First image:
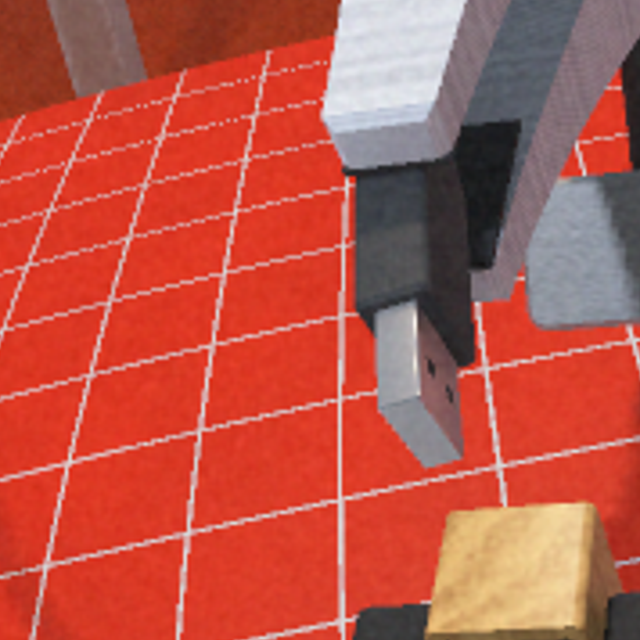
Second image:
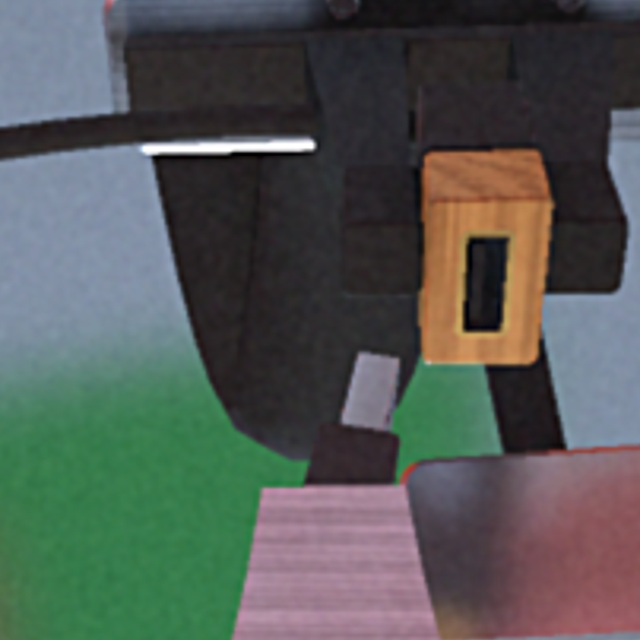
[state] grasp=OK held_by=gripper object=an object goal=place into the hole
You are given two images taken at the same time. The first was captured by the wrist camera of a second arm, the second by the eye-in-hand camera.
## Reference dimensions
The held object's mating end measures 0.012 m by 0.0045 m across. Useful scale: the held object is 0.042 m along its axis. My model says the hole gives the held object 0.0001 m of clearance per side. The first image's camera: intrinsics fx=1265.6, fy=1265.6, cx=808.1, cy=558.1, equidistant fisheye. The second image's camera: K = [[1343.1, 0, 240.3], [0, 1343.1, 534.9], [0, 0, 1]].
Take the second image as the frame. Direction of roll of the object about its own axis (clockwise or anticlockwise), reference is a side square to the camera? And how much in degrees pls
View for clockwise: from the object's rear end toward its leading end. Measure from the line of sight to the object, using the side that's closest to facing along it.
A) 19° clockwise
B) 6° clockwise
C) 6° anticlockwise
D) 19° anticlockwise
C

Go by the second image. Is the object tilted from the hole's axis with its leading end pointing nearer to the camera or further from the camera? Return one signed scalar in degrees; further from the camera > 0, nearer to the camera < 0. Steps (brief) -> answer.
Leading end at [375, 394]
10 mm back along its center line: [359, 458]
If it were straight, that would be at [376, 445]
The difference has a component of 13.6 px further from the camera
At about 7.83 px/mm, that's 13.6 / 7.83 = 1.7 mm
Its rear end leans asin(1.7 / 10) = 10° that way, so its leading end points nearer to the camera
So: -10

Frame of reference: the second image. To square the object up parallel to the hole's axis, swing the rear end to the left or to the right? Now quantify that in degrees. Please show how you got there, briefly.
Leading end at [375, 394]
10 mm back along its center line: [359, 458]
If it were straight, that would be at [376, 445]
The difference has a component of 18.2 px to the left
At about 9.53 px/mm, that's 18.2 / 9.53 = 1.9 mm
Its rear end leans asin(1.9 / 10) = 11° that way, so its leading end points to the right
So: Right, 11°

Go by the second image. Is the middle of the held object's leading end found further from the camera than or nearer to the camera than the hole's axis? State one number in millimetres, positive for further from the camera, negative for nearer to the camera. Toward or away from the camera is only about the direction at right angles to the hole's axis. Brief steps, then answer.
The second image: leading end at [375, 394], hole at [485, 285]
The first image: leading end at [422, 435], hole at [546, 575]
Let g be the gap along the axis, d the offset away from the second image's camera, and s the offset to the right in the second image
s ≈ -13.1 mm
In the second image it looks 9.6 mm out along the axis: 0.47 g + 0.88 d + 0.08 s = 9.6
In the first image it looks 11.9 mm out along the axis: 0.81 g + 0.57 d + 0.12 s = 11.9
Solving: g = 13.0 mm, d = 5.2 mm
So: 5.2

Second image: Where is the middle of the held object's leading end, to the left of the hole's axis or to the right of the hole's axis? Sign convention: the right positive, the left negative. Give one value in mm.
-13.1

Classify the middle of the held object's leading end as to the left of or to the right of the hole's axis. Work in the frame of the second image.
Left

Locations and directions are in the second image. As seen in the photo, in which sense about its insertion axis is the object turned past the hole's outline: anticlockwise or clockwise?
clockwise

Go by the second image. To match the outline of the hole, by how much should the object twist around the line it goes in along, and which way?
Anticlockwise, 5°.

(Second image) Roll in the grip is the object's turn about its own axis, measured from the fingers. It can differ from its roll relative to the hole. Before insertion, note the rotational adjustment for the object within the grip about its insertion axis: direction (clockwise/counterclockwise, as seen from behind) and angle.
Counterclockwise, 4°

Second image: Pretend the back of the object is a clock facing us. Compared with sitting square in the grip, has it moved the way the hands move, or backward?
It has moved the way the hands move, 4°.
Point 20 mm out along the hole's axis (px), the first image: [567, 417]
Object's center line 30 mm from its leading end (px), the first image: [412, 211]
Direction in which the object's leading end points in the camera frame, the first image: [0.21, 0.88, -0.43]
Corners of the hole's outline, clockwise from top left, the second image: [466, 236], [509, 235], [502, 331], [461, 332]
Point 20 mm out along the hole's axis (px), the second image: [498, 377]
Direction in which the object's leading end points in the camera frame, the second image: [0.23, -0.75, 0.62]
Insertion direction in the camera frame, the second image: [0.07, -0.62, 0.78]
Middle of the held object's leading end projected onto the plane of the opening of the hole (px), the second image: [374, 335]
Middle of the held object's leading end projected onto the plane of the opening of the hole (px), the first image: [398, 541]
